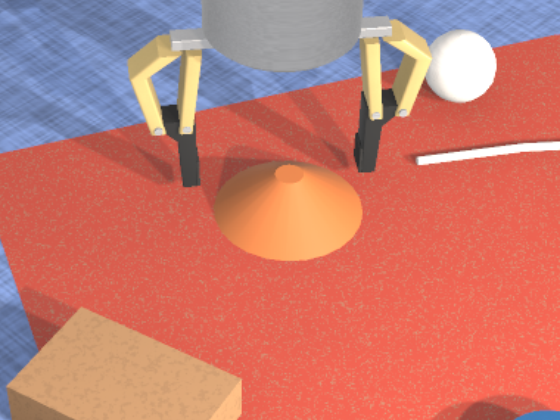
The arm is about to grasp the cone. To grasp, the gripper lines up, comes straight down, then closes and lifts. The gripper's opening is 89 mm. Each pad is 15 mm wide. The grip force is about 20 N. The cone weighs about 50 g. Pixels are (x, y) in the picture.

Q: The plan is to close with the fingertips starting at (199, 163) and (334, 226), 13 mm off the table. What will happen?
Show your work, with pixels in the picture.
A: Way in: clear.
The fingers overlap it by 12 mm from their tips.
They meet a corner or a slope.
That's too steep for friction to hold.
Answer: It slips out of the fingers as they lift.
